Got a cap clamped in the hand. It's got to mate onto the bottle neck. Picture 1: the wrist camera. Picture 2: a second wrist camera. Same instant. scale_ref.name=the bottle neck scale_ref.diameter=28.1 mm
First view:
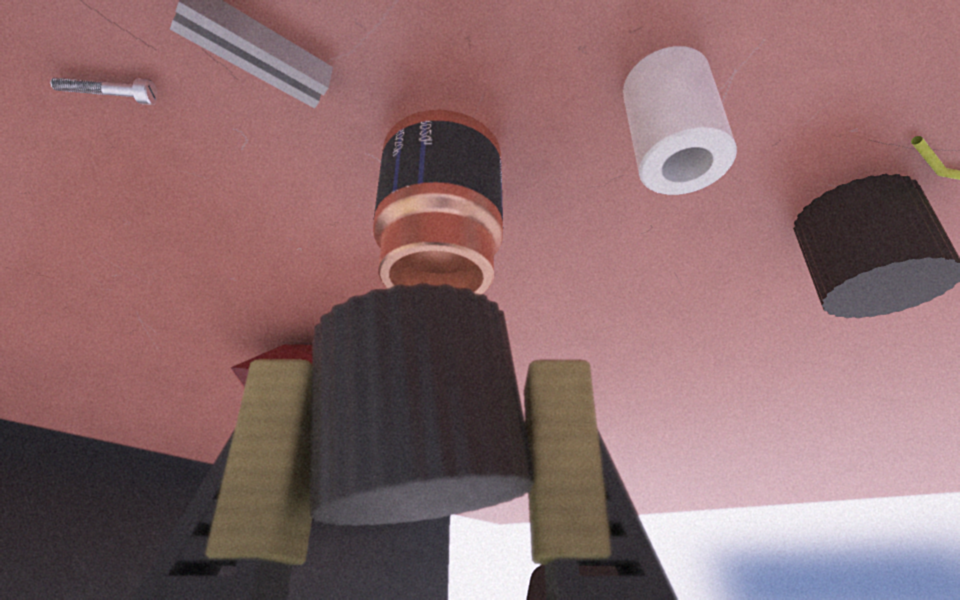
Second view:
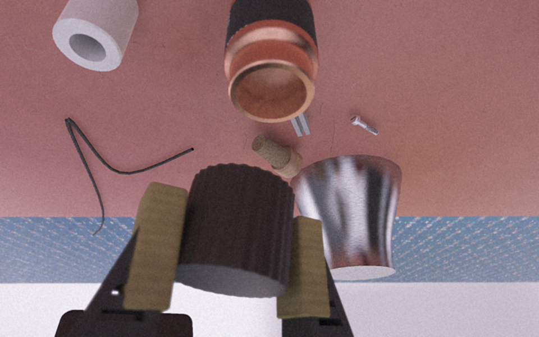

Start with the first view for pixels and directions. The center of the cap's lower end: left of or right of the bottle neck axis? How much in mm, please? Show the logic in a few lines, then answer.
Leading end at [412, 334], bottle neck at [436, 277]
Gap along the axis ≈ 25.6 mm
Pushed straight on, it lands at [420, 222]
Its miss has a component of 19.6 px left
Scale that way ≈ 4.46 px/mm
Offset = 19.6 / 4.46 = 4.4 mm
So: Left, 4.4 mm

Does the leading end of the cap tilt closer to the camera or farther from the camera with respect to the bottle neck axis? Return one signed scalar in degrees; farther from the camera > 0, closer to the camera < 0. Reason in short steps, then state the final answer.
If it were straight, the cap would be seen about 64° from end-on
It's seen about 63° from end-on
Its tail end leans 64 - 63 = 1° closer to the camera, so its leading end points farther from the camera
So: 1

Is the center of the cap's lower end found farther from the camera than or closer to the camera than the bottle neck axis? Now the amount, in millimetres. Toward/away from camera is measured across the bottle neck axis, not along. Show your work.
The first view: leading end at [412, 334], bottle neck at [436, 277]
The second view: leading end at [243, 193], bottle neck at [271, 96]
Let g be the gap along the axis, d the offset away from the first view's camera, and s the offset to the right in the first view
s ≈ -4.4 mm
In the first view it looks 10.5 mm out along the axis: 0.85 g + 0.53 d + 0.01 s = 10.5
In the second view it looks 31.8 mm out along the axis: 0.72 g - 0.55 d - 0.43 s = 31.8
Solving: g = 25.5 mm, d = -21.0 mm
So: Closer, 21.0 mm

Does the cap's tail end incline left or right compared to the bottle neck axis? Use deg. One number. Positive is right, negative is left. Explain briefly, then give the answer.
Leading end at [412, 334]
20 mm back along its center line: [421, 442]
If it were straight, that would be at [404, 443]
The difference has a component of 17.2 px right
At about 6.12 px/mm, that's 17.2 / 6.12 = 2.8 mm
Its tail end leans asin(2.8 / 20) = 8° that way, so its leading end points left
So: 8

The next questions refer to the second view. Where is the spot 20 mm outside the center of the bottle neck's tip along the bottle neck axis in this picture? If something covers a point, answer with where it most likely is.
[272, 146]

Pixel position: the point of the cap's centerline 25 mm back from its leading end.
[229, 267]

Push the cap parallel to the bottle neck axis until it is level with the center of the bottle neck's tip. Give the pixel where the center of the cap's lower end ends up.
[246, 132]
